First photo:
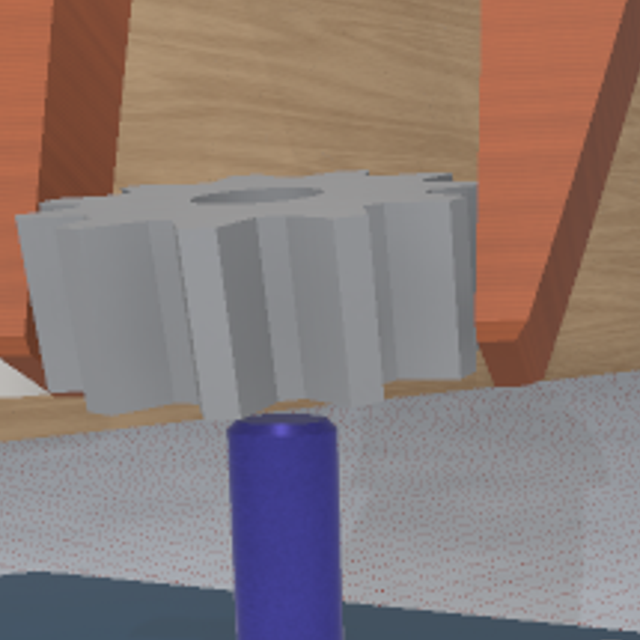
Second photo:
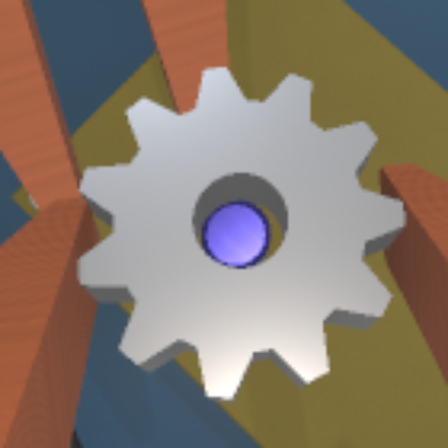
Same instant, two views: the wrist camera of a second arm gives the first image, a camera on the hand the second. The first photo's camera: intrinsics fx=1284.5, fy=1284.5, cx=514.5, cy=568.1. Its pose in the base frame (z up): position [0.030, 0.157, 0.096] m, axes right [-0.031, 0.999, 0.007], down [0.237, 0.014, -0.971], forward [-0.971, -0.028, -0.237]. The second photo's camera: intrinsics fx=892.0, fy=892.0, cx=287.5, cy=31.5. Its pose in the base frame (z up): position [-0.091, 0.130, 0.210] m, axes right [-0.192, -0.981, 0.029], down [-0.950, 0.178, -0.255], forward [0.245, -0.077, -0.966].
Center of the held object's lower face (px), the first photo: x=277, y=359
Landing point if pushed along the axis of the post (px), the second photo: x=241, y=243
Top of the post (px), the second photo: x=235, y=234
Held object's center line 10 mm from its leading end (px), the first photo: x=263, y=246
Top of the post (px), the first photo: x=282, y=419
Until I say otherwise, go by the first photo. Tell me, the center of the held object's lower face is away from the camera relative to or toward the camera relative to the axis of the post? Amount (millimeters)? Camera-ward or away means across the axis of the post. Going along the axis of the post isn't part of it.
Away, 1.5 mm
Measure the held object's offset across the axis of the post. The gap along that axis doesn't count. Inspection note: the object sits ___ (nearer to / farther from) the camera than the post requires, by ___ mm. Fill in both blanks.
Farther from, 1.5 mm
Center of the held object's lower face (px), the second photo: x=241, y=242
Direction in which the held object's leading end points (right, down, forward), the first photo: [0.04, 0.92, 0.39]
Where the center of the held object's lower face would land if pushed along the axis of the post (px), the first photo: x=279, y=417
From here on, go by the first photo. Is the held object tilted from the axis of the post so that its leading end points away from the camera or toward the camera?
Away
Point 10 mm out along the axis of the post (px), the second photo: x=233, y=231
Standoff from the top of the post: 5.3 mm
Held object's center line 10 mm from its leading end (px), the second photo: x=240, y=227
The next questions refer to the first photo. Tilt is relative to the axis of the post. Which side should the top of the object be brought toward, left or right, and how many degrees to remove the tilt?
Right, 5°
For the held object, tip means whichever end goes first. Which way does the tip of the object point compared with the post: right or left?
Right
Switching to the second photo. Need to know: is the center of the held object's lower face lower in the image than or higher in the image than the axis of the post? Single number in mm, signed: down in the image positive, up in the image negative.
1.2
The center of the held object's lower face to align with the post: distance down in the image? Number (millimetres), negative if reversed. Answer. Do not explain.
-1.2
